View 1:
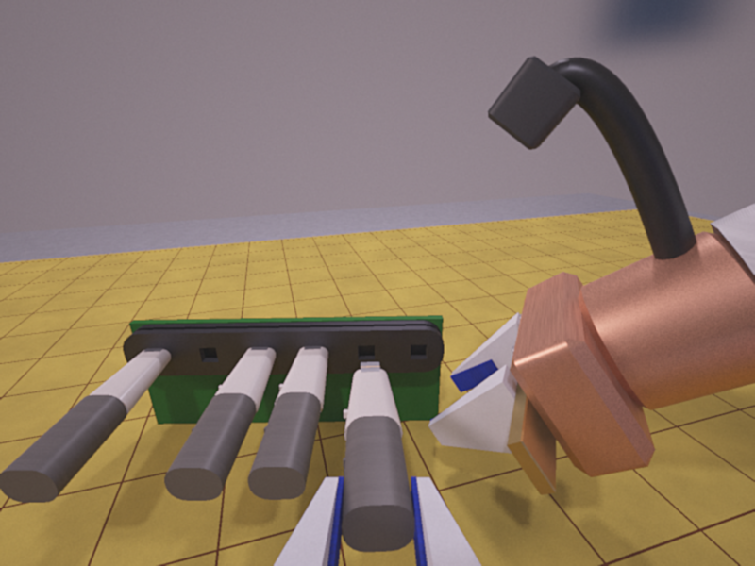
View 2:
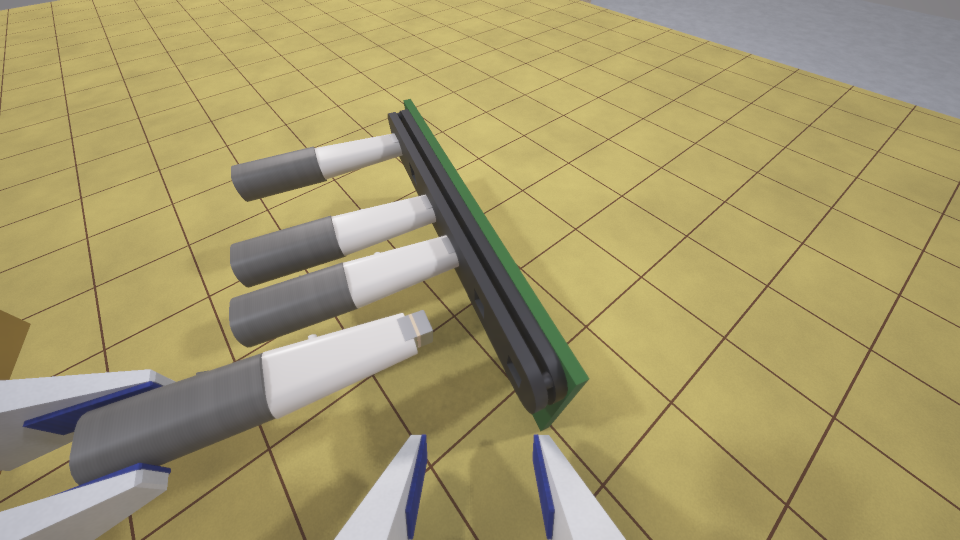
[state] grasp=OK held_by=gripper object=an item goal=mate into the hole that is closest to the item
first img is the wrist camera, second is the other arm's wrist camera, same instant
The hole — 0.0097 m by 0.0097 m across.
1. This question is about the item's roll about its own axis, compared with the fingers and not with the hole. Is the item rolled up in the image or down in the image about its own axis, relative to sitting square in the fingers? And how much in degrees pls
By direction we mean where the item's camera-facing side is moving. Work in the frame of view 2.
0 degrees

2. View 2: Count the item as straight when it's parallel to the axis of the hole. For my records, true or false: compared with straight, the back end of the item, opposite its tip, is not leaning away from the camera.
True

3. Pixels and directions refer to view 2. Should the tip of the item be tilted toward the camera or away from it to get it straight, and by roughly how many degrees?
Toward the camera, 8°

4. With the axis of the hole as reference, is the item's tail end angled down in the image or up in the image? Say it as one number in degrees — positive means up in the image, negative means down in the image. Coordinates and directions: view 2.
1

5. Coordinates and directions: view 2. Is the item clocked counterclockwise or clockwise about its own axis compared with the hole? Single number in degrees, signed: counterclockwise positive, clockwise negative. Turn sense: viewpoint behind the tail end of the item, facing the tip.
-1

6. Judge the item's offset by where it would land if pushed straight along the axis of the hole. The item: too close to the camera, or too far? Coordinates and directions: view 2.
Too close

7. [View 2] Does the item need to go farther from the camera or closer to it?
Farther from the camera, by 3.9 mm.
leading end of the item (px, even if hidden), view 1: (370, 370)
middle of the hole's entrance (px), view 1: (366, 352)
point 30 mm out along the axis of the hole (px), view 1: (364, 384)
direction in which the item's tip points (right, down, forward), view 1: [-0.04, -0.25, 0.97]
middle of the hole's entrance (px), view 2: (479, 303)
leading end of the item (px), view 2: (428, 325)
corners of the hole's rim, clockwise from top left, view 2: (474, 287), (484, 307), (484, 319), (474, 300)
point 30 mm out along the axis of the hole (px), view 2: (407, 331)
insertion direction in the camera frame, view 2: [0.91, -0.33, 0.23]
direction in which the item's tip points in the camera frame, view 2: [0.89, -0.29, 0.36]
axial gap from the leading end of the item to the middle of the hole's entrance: 22.0 mm
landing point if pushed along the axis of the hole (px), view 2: (481, 305)
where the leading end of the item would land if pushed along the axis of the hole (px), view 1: (370, 348)

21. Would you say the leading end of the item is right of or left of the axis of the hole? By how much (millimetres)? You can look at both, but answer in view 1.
2.5 mm right
